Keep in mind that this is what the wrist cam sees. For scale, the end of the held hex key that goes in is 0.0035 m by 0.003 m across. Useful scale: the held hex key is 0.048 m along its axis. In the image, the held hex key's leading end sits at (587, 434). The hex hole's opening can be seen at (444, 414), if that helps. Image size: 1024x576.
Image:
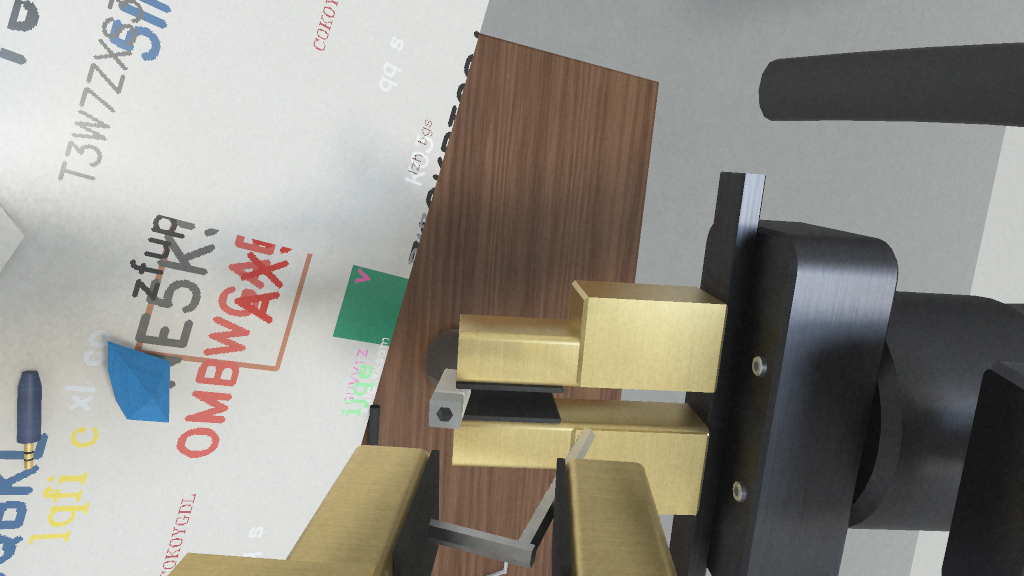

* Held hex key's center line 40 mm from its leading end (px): (534, 531)
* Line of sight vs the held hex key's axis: 27 deg
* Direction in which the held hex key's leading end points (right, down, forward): [0.34, -0.17, 0.92]
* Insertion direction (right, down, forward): [0.06, -0.20, 0.98]
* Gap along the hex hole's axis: 11.0 mm
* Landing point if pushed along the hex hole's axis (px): (584, 414)
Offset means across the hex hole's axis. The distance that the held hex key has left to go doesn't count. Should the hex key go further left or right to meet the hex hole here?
left
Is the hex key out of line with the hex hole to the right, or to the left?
right
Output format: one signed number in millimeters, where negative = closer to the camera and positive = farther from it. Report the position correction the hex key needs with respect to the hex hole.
4.9
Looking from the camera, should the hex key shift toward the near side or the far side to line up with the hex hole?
Far side
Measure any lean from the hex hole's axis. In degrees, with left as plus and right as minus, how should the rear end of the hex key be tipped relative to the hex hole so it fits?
-16°
